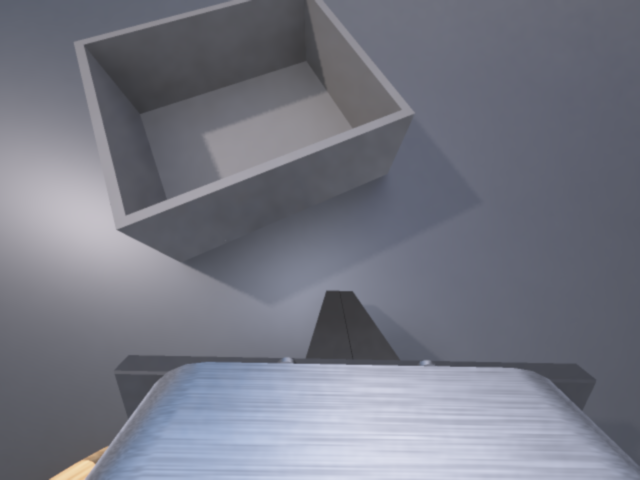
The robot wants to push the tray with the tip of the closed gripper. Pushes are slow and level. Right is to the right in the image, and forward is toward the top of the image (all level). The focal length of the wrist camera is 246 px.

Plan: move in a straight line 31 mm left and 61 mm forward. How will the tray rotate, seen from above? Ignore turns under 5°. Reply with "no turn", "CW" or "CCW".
no turn

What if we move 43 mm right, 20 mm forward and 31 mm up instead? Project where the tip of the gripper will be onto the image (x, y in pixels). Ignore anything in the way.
[459, 233]

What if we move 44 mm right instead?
[433, 298]

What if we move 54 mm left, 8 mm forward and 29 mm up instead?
[195, 266]

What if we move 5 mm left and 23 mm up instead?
[330, 290]
